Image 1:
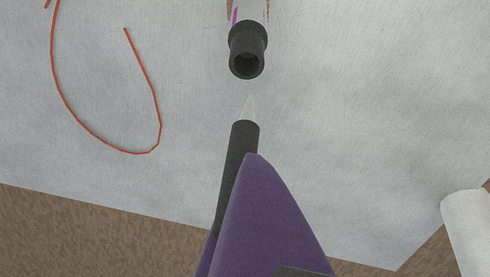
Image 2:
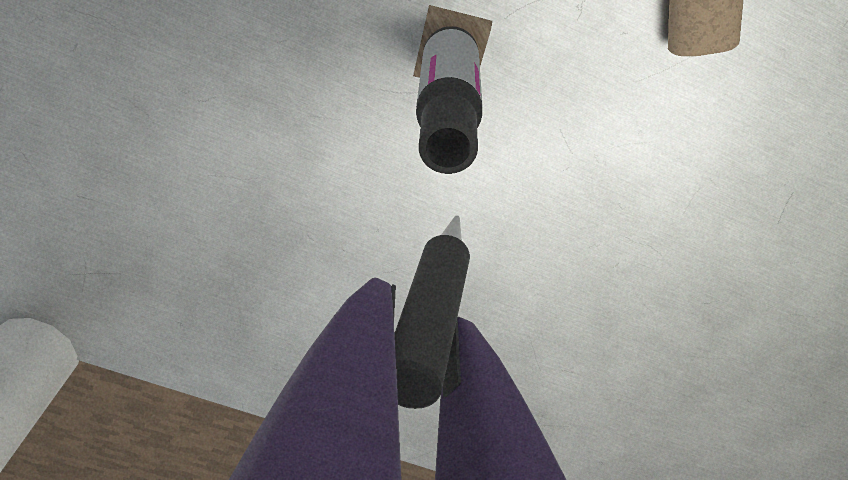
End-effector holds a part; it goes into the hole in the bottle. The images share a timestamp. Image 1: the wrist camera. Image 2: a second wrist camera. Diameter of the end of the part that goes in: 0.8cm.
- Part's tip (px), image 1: (250, 95)
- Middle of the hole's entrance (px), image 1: (246, 64)
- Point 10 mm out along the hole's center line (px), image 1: (246, 74)
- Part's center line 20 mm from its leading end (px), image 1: (245, 128)
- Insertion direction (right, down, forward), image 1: [0.03, -0.67, 0.74]
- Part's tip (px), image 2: (456, 217)
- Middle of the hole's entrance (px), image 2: (448, 148)
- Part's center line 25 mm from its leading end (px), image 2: (443, 265)
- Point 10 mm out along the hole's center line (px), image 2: (447, 164)
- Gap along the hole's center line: 33 mm
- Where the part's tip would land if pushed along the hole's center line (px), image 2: (457, 158)
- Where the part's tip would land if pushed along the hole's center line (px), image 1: (252, 58)

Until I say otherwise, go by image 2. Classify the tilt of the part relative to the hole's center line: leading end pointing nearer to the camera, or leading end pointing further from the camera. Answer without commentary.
Further

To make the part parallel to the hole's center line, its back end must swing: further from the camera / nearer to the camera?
Further

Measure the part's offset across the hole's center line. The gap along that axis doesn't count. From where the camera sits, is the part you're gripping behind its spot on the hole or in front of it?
Behind

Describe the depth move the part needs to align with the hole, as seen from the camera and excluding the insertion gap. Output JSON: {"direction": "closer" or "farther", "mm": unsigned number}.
{"direction": "closer", "mm": 4}

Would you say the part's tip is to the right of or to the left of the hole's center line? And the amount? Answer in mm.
Right, 3 mm

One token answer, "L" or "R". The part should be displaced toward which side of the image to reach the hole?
L

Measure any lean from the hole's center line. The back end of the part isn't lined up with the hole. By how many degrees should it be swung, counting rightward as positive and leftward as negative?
+7°

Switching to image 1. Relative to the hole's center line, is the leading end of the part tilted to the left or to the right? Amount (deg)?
Right, 5°

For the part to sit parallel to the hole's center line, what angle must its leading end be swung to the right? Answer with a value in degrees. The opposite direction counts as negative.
-5
